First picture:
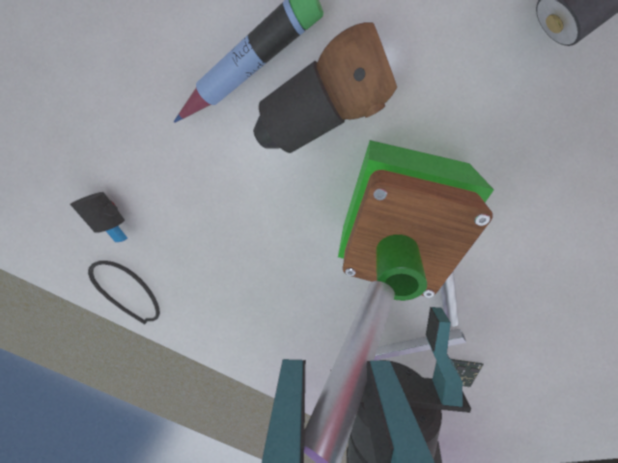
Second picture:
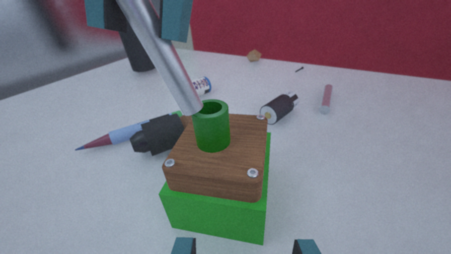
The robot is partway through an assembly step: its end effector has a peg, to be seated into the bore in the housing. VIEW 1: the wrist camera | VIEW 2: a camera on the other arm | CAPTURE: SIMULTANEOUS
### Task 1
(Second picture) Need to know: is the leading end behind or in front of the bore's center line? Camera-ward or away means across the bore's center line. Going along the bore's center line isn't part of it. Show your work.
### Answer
The second picture: leading end at (193, 108), bore at (209, 107)
The first picture: leading end at (381, 291), bore at (401, 285)
Let g be the gap along the axis, d the offset away from the second picture's camera, and s the offset to the right in the second picture
s ≈ -9.7 mm
In the second picture it looks 0.5 mm out along the axis: 0.87 g + 0.49 d + 0.02 s = 0.5
In the first picture it looks 2.4 mm out along the axis: 0.73 g - 0.68 d + 0.05 s = 2.4
Solving: g = 2.0 mm, d = -2.1 mm
So: in front
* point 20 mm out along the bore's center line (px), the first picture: (405, 321)
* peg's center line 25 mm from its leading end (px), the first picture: (364, 334)
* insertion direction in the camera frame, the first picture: [0.20, -0.56, 0.81]
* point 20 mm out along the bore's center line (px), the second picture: (205, 76)
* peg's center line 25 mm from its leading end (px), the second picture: (172, 70)
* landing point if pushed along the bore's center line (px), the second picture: (193, 111)
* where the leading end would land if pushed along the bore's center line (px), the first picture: (380, 288)

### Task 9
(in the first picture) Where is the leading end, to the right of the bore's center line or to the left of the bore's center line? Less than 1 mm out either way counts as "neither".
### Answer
left
